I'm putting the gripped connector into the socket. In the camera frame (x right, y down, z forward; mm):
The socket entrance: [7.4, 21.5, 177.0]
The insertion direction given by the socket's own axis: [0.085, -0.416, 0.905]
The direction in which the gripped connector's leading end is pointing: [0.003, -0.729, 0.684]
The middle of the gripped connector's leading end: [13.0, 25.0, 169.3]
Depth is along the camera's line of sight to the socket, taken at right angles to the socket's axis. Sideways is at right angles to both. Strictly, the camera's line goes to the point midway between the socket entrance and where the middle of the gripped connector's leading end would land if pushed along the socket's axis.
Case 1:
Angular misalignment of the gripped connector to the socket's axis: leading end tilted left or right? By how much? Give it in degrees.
Left, 5°
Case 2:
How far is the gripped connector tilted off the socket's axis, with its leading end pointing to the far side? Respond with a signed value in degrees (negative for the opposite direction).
-22
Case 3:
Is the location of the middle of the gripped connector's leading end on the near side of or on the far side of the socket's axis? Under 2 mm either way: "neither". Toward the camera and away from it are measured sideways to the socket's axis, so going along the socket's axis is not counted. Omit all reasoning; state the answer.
neither
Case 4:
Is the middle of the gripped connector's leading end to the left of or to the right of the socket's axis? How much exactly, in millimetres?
Right, 6 mm
